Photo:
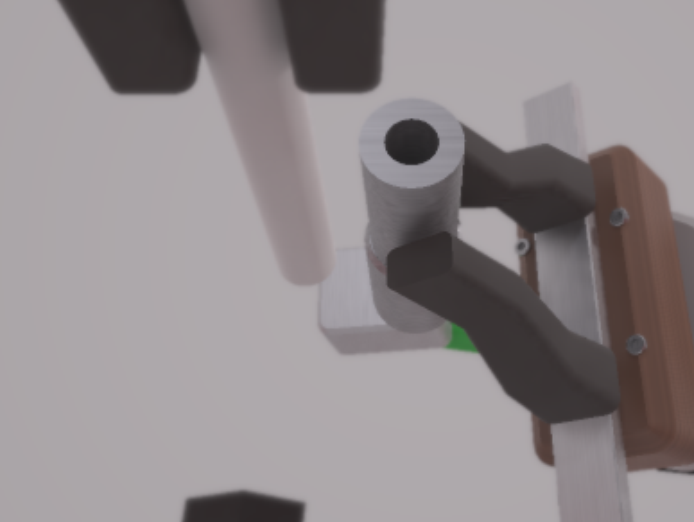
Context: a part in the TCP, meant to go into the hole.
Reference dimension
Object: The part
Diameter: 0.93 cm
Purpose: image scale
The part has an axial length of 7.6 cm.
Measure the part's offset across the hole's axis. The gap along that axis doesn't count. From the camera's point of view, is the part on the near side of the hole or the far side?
The near side.
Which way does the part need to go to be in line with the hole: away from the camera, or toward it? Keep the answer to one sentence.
It needs to go away from the camera.
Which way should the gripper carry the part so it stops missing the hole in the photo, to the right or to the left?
It should carry it to the right.
